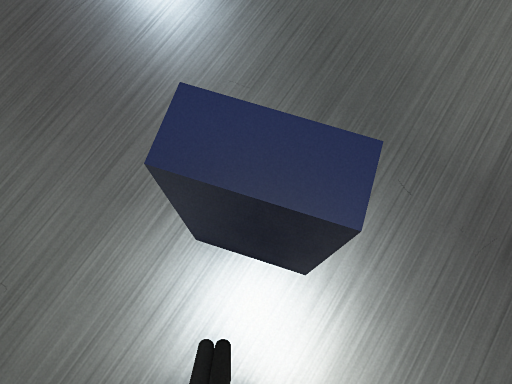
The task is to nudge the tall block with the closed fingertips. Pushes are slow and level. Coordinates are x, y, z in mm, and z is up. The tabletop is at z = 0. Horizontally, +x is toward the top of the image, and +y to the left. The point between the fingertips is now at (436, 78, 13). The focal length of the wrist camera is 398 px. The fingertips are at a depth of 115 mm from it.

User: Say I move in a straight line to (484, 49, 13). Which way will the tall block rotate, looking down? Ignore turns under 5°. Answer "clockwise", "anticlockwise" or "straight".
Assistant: anticlockwise

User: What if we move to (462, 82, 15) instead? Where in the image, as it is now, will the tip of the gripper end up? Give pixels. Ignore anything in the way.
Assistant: (204, 268)
